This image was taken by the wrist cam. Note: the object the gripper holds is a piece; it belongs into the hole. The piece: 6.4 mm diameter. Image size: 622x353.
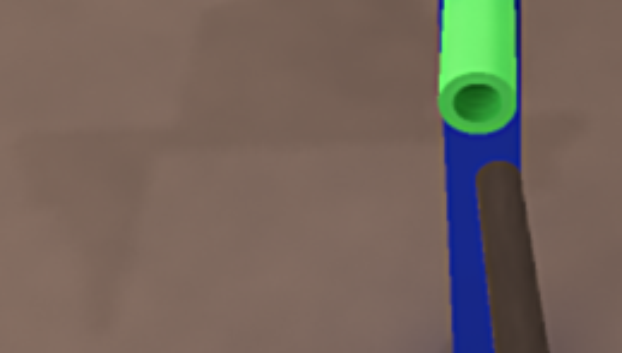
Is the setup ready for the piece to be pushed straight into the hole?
Not yet. Tilt the piece's tail end 5° left and 4° farther from the camera, pivoting on its leading end. Shift the piece 3 mm left. Then slide it straight in.
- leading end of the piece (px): (498, 179)
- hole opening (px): (477, 103)
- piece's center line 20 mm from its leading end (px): (512, 279)
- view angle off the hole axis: 39°
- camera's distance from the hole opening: 20.1 cm
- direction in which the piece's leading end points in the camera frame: [-0.10, -0.44, 0.89]
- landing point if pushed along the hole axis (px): (497, 103)
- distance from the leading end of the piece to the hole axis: 3 mm
